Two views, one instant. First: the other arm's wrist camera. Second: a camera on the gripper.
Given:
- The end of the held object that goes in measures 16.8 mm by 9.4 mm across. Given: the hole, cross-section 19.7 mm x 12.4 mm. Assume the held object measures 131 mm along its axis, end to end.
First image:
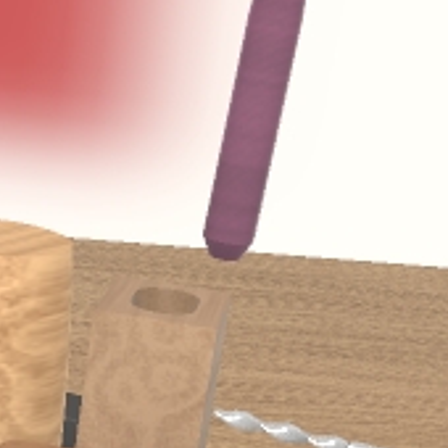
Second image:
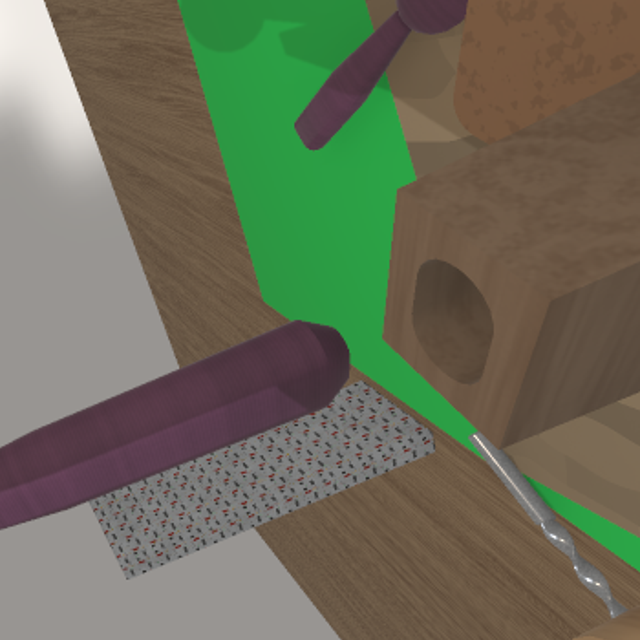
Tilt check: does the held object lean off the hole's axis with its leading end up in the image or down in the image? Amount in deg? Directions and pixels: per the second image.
down, 2°

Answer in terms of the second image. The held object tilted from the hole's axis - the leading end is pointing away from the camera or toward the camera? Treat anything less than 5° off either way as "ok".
ok

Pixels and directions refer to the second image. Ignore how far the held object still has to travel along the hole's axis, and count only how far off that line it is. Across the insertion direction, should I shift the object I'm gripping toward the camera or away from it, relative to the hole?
I should shift it toward the camera.

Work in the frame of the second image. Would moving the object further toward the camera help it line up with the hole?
Yes
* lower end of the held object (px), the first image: (224, 255)
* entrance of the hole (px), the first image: (165, 300)
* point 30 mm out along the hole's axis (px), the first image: (189, 143)
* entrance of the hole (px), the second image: (449, 323)
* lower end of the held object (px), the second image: (338, 353)
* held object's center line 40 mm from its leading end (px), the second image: (80, 458)
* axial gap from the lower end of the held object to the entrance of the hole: 0.0083 m
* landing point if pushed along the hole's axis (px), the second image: (394, 328)
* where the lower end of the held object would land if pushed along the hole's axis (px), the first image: (218, 296)

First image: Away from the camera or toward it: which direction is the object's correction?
Toward the camera.

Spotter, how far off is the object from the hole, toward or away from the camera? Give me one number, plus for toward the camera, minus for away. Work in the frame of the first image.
-9.3 mm
